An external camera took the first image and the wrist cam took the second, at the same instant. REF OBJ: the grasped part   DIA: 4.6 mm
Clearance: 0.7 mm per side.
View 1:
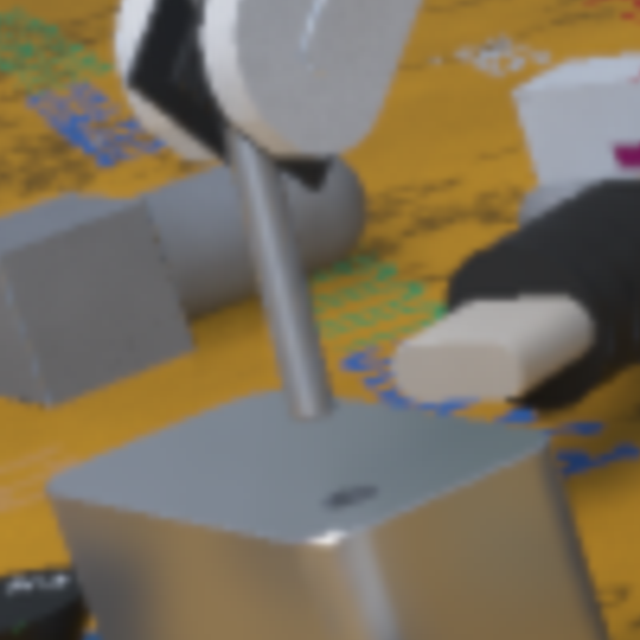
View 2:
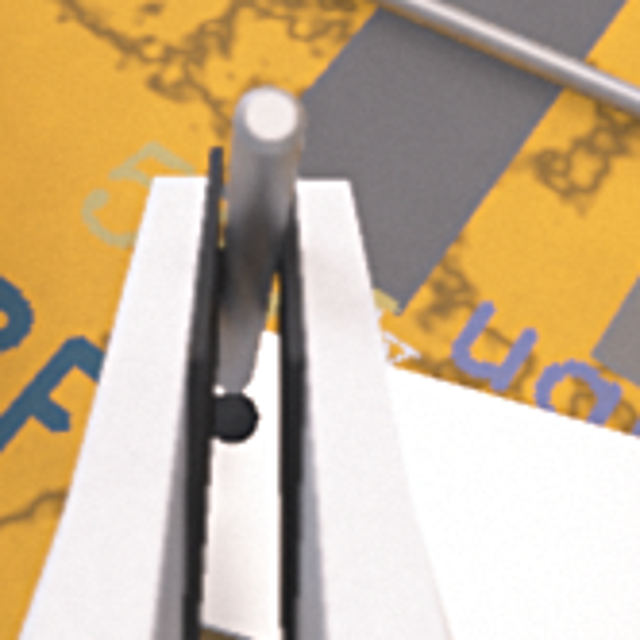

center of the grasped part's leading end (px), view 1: [314, 419]
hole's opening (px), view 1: [350, 496]
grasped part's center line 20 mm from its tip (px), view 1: [267, 217]
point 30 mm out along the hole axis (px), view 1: [256, 207]
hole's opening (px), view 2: [233, 417]
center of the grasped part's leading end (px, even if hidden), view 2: [234, 372]
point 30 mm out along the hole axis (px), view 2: [234, 293]
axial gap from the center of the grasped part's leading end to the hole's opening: 8.8 mm
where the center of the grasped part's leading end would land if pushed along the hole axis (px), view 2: [233, 404]
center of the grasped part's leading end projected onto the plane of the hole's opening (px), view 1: [341, 501]
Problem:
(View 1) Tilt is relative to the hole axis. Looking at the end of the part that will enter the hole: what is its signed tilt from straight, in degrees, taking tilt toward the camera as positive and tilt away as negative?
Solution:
8°
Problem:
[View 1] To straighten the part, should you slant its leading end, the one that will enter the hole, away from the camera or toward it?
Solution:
away
